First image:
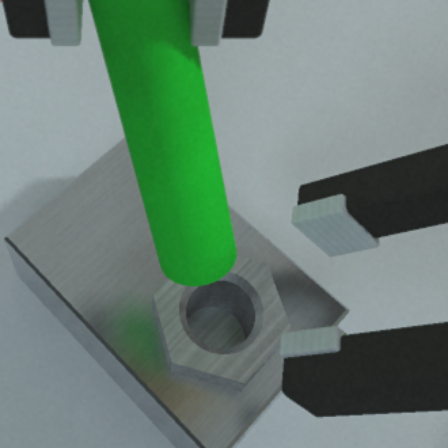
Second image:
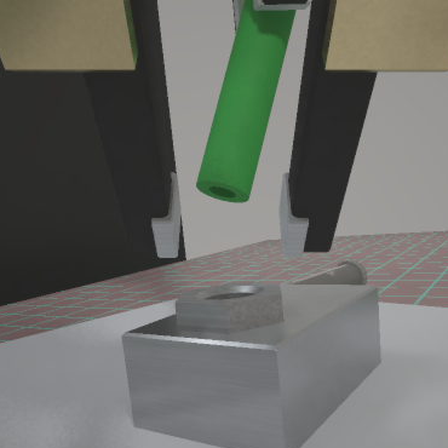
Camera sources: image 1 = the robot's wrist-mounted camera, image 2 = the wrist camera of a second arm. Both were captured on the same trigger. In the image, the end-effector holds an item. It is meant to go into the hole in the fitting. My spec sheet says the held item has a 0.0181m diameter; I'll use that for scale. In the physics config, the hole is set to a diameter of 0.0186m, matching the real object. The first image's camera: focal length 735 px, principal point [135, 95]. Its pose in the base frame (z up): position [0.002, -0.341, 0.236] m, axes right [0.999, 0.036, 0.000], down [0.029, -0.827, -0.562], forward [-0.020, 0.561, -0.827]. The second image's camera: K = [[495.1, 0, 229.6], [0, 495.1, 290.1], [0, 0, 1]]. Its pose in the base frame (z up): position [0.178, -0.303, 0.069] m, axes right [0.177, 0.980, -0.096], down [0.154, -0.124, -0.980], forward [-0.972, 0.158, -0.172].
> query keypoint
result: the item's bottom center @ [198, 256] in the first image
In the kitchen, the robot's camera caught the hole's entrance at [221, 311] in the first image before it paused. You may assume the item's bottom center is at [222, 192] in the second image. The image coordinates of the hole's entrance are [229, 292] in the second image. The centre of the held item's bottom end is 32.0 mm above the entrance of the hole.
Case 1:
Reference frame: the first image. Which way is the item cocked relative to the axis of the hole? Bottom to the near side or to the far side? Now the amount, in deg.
19° to the near side
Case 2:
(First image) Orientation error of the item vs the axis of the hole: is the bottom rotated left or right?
right
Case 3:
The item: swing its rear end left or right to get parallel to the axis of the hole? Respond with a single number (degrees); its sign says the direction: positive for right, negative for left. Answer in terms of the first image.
18
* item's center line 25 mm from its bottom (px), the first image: [179, 173]
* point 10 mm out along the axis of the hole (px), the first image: [225, 298]
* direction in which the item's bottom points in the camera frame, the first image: [0.21, 0.82, 0.53]
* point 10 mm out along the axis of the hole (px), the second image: [226, 261]
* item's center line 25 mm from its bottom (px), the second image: [240, 122]
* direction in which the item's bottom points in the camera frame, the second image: [-0.24, 0.96, -0.12]
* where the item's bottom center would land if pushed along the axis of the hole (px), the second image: [231, 287]
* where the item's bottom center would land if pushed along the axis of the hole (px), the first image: [189, 301]
